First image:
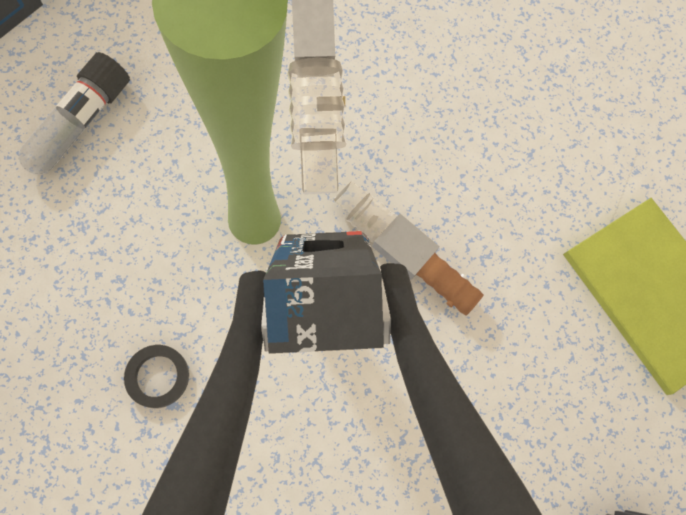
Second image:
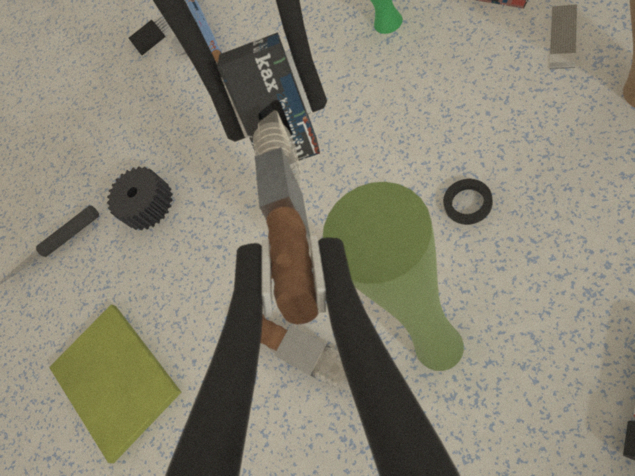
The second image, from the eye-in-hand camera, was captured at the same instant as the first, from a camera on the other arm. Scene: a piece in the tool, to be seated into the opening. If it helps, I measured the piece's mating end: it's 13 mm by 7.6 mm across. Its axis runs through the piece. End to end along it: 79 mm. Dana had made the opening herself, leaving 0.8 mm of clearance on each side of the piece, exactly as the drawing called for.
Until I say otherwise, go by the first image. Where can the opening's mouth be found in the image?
[323, 245]
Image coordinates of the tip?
[320, 192]
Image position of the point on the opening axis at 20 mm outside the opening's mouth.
[318, 154]
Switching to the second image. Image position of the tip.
[272, 129]
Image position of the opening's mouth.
[274, 121]
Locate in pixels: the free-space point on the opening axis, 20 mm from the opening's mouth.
[276, 145]
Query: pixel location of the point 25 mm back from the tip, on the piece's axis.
[278, 172]
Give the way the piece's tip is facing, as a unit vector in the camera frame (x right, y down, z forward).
[-0.13, -0.66, 0.74]
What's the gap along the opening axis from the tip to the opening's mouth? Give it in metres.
0.0120 m
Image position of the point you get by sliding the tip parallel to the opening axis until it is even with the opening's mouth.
[271, 115]
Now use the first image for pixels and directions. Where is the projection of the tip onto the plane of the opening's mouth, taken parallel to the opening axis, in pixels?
[323, 247]
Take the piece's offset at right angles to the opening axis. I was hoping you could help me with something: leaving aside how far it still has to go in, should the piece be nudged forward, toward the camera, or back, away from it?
back
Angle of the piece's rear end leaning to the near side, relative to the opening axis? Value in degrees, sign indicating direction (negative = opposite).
-8
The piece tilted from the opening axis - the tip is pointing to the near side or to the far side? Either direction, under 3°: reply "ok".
near side
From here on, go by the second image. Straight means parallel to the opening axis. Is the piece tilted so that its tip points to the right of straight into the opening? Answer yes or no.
no
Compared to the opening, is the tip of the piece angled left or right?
Left.
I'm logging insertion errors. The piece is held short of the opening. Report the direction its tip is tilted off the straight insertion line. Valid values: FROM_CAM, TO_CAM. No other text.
TO_CAM
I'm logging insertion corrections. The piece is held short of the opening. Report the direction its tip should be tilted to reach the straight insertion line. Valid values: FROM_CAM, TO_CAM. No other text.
FROM_CAM
